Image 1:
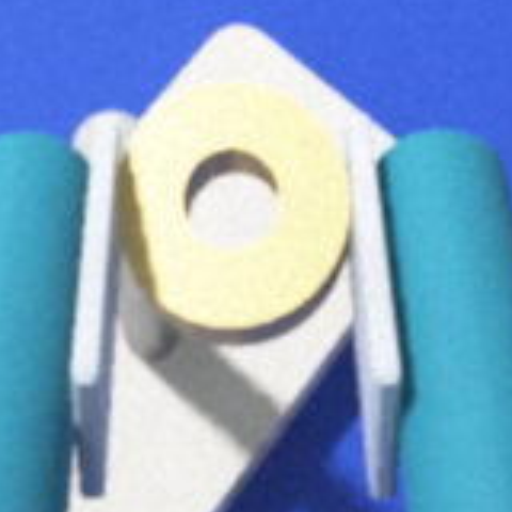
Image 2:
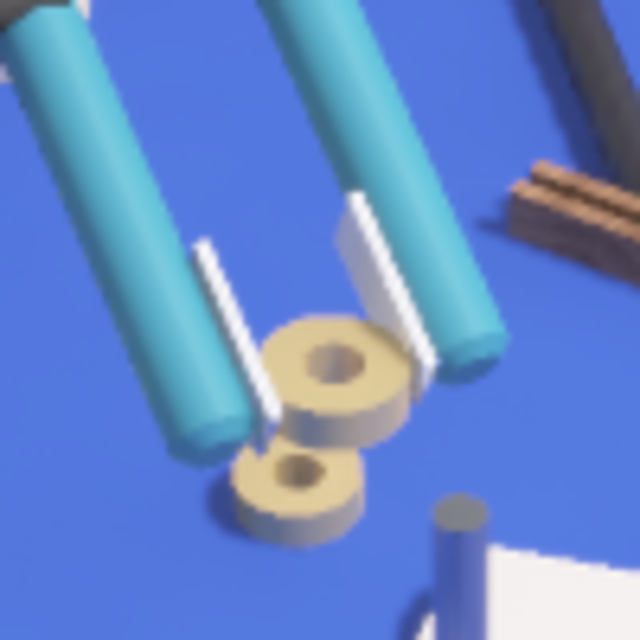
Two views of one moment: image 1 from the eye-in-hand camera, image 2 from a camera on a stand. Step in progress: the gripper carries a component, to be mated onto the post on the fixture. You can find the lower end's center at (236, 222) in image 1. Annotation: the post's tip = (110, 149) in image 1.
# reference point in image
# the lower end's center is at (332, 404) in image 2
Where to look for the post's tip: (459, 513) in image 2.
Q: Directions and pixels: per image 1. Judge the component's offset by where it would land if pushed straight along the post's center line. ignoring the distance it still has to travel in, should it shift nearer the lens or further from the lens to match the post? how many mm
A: further from the lens, 11.0 mm
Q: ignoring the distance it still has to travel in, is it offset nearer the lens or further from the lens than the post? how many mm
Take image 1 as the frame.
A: nearer the lens, 11.0 mm
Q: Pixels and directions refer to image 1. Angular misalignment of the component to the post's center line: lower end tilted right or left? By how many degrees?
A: 3° right
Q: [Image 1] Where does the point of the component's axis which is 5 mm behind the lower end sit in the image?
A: (231, 200)
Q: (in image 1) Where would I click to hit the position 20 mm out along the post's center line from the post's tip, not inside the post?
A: (88, 53)
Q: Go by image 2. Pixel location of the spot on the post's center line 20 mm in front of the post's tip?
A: (458, 371)
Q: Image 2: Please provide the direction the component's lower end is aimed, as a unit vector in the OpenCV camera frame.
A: [0.02, 0.76, 0.65]
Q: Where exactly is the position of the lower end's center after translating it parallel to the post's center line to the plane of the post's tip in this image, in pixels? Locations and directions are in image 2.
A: (335, 488)
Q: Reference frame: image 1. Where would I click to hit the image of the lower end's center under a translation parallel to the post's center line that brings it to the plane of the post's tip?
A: (239, 270)
